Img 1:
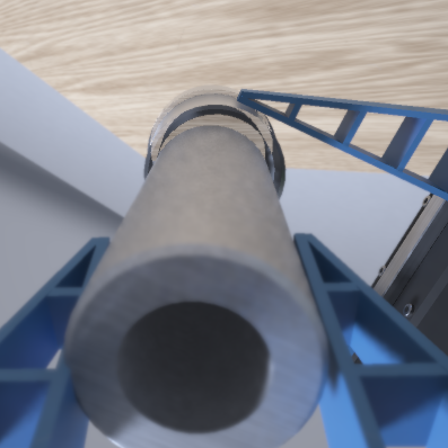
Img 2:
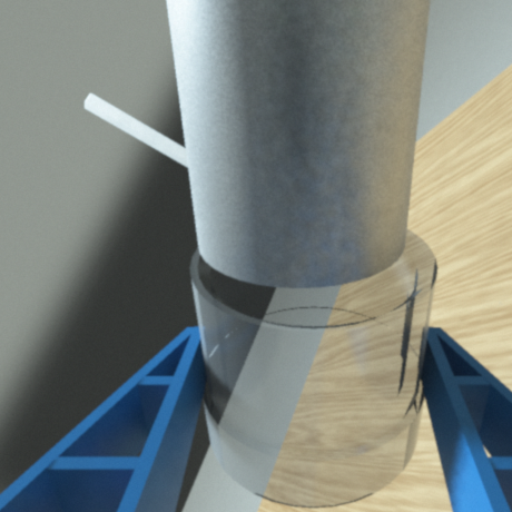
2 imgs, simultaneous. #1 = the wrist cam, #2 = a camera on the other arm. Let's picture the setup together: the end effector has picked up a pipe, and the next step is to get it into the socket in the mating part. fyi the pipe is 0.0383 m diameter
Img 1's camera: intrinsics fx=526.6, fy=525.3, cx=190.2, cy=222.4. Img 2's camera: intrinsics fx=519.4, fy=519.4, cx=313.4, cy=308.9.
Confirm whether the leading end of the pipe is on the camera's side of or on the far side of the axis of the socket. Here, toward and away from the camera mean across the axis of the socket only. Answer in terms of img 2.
far side
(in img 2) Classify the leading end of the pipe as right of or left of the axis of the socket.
left
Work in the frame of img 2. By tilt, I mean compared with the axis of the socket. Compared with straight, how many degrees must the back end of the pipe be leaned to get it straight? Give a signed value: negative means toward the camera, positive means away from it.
-3°
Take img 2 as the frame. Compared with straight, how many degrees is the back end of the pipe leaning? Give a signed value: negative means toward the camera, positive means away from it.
+3°
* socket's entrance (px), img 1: [214, 176]
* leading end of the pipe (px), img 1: [210, 184]
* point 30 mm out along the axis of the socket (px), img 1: [218, 205]
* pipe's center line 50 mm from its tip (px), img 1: [205, 241]
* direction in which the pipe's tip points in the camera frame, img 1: [0.06, -0.33, 0.94]
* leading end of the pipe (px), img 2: [302, 237]
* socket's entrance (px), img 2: [313, 257]
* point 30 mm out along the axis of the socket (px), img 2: [313, 91]
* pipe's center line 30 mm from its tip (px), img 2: [299, 61]
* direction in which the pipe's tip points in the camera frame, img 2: [0.00, 0.85, 0.53]
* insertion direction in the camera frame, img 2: [0.00, 0.82, 0.58]
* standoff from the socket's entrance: 3.9 mm
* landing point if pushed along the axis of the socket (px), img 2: [302, 255]
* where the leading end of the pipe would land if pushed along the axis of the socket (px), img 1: [210, 181]
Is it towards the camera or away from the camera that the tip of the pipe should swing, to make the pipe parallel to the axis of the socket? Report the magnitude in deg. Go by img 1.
towards, 1°
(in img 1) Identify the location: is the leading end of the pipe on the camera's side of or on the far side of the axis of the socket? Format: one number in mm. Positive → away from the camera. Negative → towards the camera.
1.6
